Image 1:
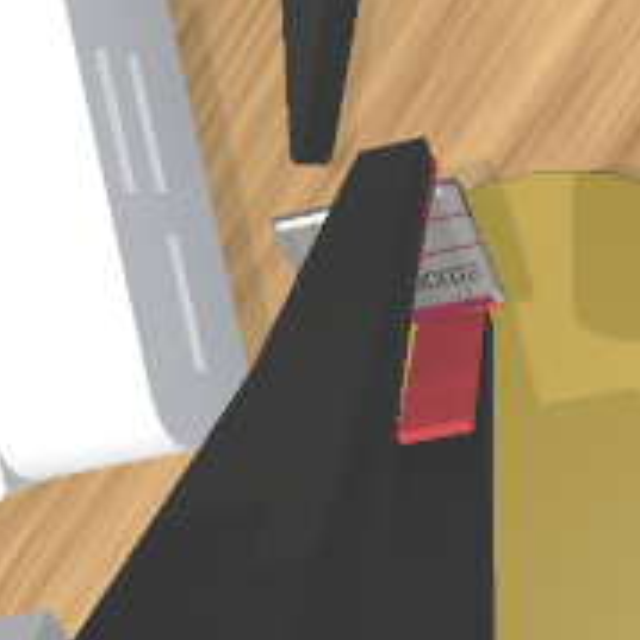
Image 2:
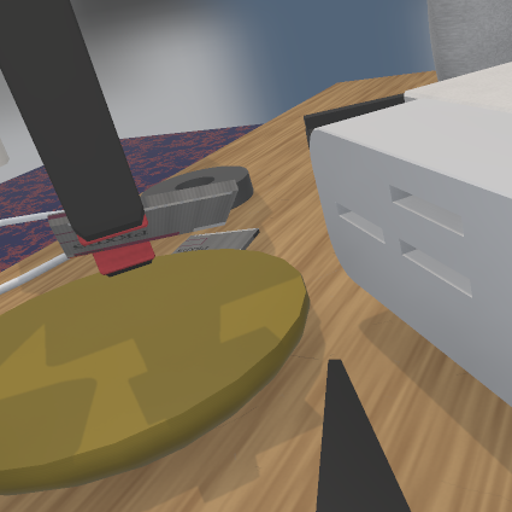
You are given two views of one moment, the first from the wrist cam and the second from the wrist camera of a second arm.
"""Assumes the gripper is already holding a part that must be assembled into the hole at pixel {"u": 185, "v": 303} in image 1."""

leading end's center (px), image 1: (300, 280)
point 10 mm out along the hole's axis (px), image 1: (238, 292)
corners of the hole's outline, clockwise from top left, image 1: (166, 234), (175, 233), (205, 371), (196, 374)
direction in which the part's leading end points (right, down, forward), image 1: [-0.95, 0.20, 0.25]
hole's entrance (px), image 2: (358, 221)
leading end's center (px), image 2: (230, 203)
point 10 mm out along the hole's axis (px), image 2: (318, 235)
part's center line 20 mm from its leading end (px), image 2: (126, 225)
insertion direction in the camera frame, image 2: [0.87, -0.35, 0.36]
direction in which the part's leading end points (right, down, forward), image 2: [0.88, -0.25, 0.40]
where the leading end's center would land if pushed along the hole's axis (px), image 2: (346, 167)
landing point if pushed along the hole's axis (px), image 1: (152, 312)
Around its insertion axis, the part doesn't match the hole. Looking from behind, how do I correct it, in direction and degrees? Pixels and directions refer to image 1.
Clockwise by 31°
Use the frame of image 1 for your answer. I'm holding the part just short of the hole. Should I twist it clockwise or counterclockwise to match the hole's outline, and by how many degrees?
Clockwise, 31 degrees.
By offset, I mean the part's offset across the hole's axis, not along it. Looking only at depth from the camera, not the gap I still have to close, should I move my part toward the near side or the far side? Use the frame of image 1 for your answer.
Toward the far side.
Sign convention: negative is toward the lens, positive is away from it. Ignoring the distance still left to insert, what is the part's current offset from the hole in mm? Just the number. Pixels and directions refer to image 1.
-12.7
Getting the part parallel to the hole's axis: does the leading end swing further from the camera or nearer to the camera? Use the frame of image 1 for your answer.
nearer
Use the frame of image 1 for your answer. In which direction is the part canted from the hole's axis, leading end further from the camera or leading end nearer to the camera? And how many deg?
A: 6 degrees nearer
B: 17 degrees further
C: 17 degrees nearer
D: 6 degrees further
D
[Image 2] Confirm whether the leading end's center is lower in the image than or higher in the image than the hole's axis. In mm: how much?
higher, 12.1 mm
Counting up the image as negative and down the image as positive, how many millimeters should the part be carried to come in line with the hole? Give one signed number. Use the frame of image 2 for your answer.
+12.1 mm
